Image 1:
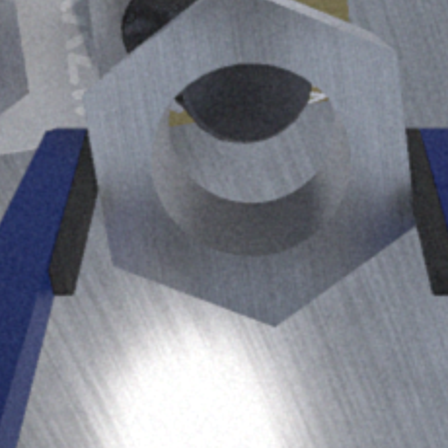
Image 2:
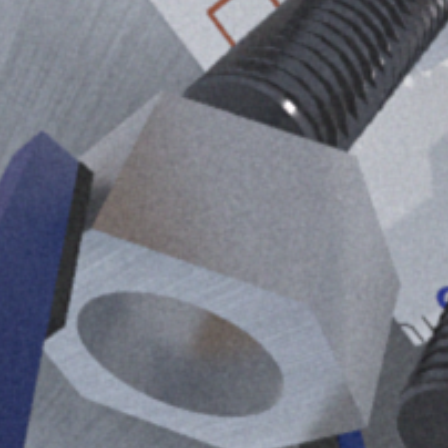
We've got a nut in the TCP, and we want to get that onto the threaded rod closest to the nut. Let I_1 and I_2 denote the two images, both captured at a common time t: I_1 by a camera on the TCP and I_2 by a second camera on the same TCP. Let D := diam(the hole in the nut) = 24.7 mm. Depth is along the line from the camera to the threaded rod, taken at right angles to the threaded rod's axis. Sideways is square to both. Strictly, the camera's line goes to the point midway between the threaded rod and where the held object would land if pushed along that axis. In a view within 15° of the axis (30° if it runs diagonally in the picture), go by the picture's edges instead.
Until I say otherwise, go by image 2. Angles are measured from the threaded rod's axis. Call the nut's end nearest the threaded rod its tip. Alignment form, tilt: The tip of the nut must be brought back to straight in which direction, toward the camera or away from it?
The tip must be brought back 6° away from the camera.

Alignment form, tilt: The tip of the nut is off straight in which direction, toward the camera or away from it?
The tip is off straight by 6° toward the camera.

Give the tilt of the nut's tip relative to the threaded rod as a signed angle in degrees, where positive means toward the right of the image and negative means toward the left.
-15°

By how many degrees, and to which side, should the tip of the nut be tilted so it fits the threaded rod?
15° to the right

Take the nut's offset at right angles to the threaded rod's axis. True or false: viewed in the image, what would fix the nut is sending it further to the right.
False

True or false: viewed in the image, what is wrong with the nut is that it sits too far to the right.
True
